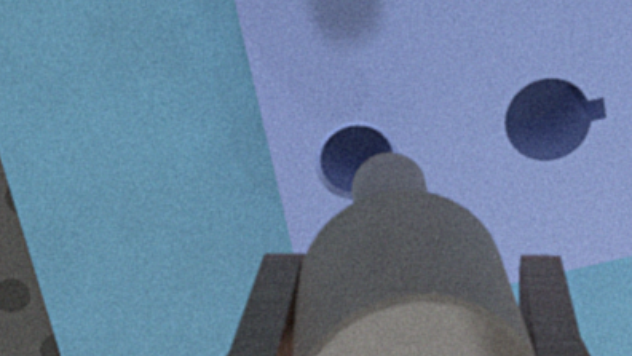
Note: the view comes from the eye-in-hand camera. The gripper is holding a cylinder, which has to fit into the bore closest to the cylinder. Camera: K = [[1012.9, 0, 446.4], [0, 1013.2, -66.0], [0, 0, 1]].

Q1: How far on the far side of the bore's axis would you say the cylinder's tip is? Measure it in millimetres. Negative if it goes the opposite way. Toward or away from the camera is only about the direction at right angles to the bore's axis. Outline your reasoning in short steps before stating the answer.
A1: Tip at (388, 185), bore at (357, 161)
Gap along the axis ≈ 11.3 mm
Pushed straight in, it lands at (383, 148)
Its miss has a component of 9.1 px closer to the camera
Scale that way ≈ 6.66 px/mm
Offset = 9.1 / 6.66 = 1.4 mm
Answer: -1.4
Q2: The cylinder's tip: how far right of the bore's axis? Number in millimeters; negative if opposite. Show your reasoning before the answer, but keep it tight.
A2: Tip at (388, 185), bore at (357, 161)
Gap along the axis ≈ 11.3 mm
Pushed straight in, it lands at (383, 148)
Its miss has a component of 27.4 px right
Scale that way ≈ 7.25 px/mm
Offset = 27.4 / 7.25 = 3.8 mm
Answer: 3.8
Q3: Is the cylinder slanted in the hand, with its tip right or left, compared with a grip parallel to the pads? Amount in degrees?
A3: left, 6°
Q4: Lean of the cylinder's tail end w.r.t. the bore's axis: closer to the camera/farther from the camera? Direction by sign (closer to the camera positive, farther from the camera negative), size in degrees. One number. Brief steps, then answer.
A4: If it were straight, the cylinder would be seen about 27° from end-on
It's seen about 23° from end-on
Its tail end leans 27 - 23 = 4° closer to the camera, so its tip points farther from the camera
Answer: 4
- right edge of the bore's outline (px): (393, 155)
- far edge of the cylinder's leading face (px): (392, 214)
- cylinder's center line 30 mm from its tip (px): (404, 305)
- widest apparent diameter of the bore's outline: 74 px
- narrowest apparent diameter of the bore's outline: 67 px
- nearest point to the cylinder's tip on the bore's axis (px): (360, 199)
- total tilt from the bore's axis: 4°
